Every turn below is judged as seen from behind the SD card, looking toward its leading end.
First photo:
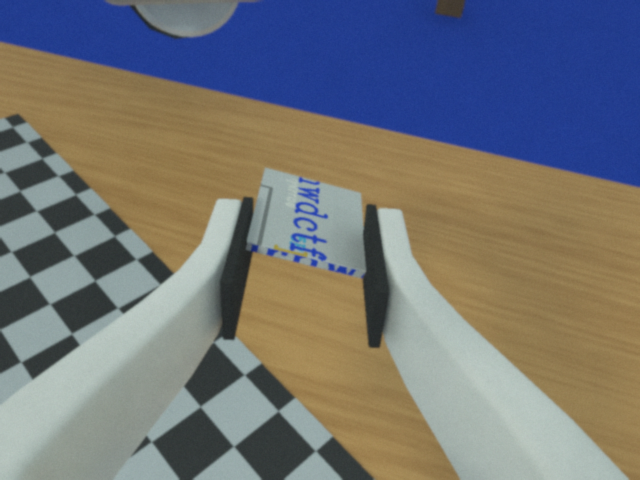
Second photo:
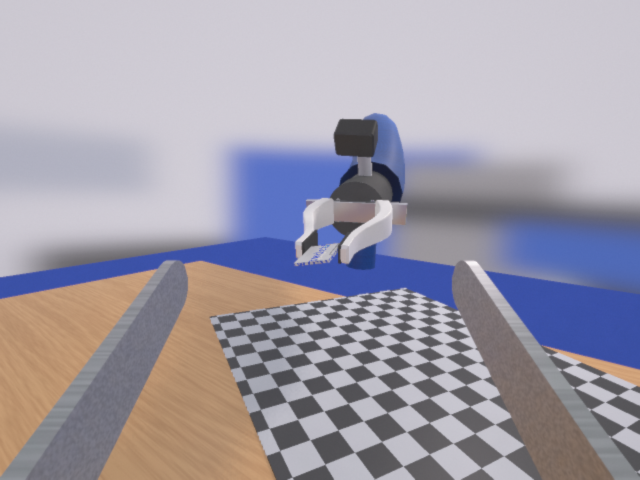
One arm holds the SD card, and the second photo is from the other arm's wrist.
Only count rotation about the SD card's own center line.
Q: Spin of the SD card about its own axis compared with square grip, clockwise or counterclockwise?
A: Clockwise

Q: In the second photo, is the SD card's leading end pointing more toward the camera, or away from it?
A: Toward

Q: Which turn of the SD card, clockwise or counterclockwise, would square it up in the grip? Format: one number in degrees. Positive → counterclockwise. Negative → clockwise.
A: 12
